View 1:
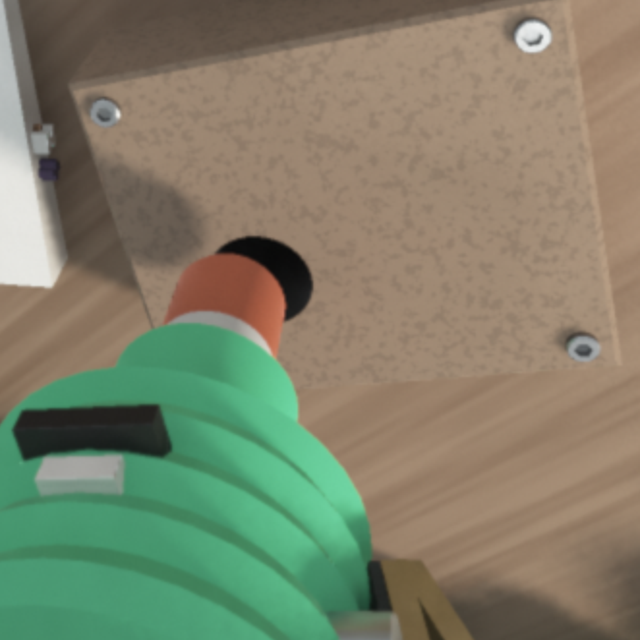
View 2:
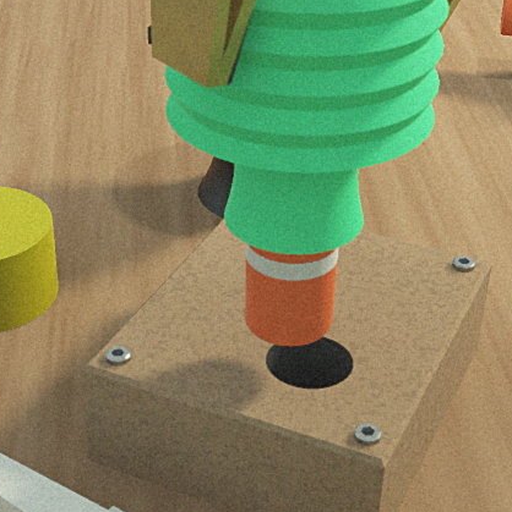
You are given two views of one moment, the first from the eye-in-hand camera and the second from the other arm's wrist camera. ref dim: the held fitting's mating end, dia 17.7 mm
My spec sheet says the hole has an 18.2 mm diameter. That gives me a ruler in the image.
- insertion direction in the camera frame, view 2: [-0.01, 0.82, 0.57]
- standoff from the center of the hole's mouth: 10 mm
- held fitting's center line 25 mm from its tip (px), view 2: x=293, y=214
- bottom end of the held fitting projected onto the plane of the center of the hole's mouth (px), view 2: x=286, y=361
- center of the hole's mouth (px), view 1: x=259, y=281
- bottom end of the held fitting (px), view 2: x=288, y=320
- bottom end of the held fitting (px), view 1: x=230, y=297
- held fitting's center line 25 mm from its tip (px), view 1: x=202, y=402
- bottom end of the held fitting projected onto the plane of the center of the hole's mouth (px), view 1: x=239, y=262
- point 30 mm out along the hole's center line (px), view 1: x=232, y=399

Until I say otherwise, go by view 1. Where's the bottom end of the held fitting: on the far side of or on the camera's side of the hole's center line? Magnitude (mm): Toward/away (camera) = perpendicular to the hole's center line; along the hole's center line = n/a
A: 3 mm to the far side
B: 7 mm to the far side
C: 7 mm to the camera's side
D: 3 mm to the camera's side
D

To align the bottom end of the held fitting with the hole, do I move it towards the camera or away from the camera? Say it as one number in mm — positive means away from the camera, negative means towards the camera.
3
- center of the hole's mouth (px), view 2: x=309, y=361
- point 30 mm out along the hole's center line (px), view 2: x=317, y=238
